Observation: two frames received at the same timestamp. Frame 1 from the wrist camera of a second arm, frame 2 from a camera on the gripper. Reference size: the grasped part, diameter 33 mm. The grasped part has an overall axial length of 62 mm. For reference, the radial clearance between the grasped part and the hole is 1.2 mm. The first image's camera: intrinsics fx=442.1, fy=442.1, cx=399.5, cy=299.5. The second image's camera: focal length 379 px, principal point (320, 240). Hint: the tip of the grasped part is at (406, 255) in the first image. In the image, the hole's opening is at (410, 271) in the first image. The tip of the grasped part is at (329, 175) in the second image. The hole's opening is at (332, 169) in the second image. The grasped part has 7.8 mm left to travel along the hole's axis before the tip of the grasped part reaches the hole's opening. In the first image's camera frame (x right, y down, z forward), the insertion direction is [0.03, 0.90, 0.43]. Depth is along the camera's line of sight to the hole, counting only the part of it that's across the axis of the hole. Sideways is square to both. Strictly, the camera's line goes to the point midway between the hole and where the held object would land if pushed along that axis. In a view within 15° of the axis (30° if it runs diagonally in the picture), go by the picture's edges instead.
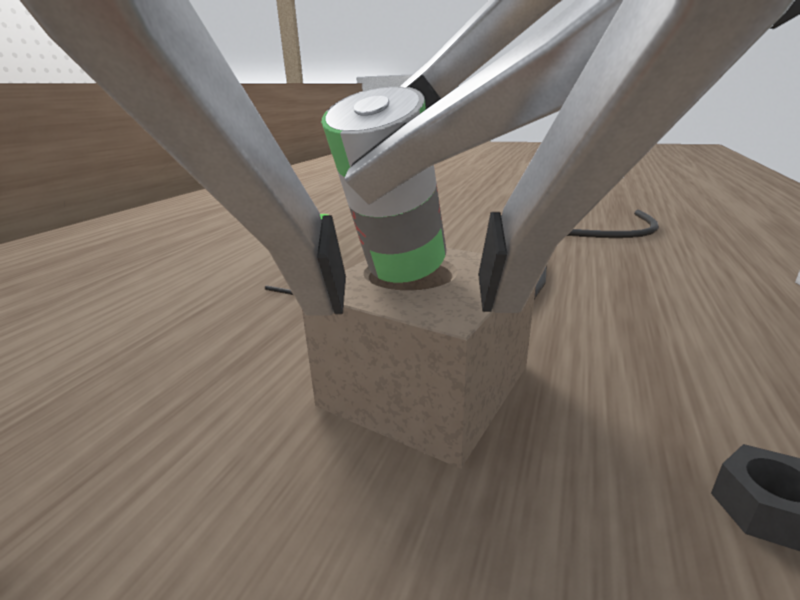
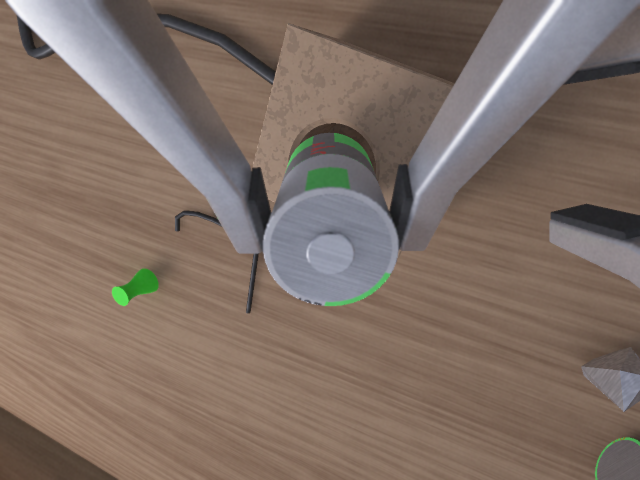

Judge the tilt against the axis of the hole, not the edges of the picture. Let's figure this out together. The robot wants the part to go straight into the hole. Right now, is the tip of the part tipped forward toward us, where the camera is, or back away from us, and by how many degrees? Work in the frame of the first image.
Back away from us, 19.9 degrees.
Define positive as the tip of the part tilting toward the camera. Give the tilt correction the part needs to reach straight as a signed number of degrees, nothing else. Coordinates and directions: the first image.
19.9
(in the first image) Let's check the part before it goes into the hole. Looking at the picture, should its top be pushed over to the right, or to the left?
Right
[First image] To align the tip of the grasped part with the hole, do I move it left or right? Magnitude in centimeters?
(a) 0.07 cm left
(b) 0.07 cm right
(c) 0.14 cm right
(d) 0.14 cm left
c
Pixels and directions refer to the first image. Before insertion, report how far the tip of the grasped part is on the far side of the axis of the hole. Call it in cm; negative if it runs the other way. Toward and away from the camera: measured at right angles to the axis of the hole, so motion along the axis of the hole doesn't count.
-0.17
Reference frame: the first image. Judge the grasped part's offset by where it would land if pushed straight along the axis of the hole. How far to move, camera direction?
1.7 mm away from the camera.
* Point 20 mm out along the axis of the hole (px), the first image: (409, 224)
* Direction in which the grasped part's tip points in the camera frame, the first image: [0.19, 0.69, 0.70]
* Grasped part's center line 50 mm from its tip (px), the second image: (330, 232)
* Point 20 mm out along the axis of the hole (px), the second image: (312, 179)
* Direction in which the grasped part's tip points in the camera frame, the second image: [0.02, -0.45, 0.89]
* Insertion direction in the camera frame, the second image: [0.38, -0.35, 0.86]
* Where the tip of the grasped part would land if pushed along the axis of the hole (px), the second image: (336, 172)
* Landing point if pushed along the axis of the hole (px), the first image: (406, 272)
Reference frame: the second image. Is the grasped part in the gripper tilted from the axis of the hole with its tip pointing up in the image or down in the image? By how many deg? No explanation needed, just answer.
Up, 15.1 deg
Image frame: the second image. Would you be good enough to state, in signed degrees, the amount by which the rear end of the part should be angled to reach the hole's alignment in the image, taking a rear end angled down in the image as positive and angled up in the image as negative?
-15.1°
